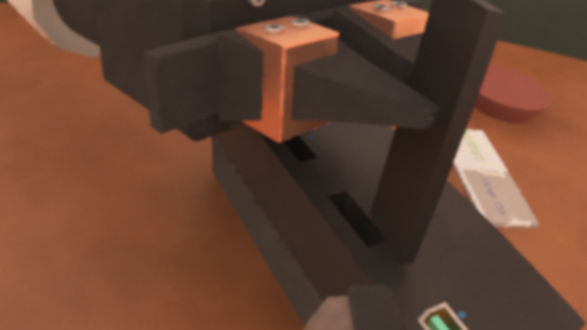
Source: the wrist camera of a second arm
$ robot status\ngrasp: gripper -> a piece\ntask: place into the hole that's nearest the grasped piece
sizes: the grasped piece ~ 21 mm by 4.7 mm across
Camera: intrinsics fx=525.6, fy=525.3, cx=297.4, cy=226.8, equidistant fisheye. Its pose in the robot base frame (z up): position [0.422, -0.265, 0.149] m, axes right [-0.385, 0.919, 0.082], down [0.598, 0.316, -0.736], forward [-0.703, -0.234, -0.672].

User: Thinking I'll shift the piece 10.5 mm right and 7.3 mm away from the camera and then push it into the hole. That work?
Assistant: No. That move goes the wrong way. Swing the piece's back end 4 degrees left and 3 degrees toward the camera, pivoting on its leading end. Roll it 12 degrees counterclockwise, as seen from its back end. Move the piece 10.5 mm left and 7.3 mm away from the camera. Then guide it straight in.
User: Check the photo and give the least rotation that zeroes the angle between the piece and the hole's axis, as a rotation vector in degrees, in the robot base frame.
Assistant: [3, 4, 0]
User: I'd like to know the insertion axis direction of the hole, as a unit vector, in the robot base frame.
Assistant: [0.00, 0.00, -1.00]
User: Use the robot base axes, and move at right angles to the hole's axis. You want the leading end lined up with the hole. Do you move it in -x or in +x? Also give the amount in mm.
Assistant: -x, 5.9 mm
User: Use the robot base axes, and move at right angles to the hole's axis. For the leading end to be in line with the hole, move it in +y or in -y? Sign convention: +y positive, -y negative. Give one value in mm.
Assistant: -11.4
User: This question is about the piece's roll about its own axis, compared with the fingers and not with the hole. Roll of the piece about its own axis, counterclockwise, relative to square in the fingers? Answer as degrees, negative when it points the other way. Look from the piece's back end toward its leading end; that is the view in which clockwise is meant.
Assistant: -29
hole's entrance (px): (356, 217)
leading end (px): (390, 236)
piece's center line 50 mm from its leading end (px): (448, 67)
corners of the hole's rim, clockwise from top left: (326, 196), (346, 191), (388, 241), (367, 247)
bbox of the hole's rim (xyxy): [326, 191, 388, 247]
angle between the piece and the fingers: 95 degrees
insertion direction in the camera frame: [-0.08, 0.74, 0.67]
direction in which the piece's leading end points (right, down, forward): [-0.16, 0.76, 0.63]
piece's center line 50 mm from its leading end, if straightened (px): (433, 68)
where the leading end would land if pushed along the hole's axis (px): (388, 243)
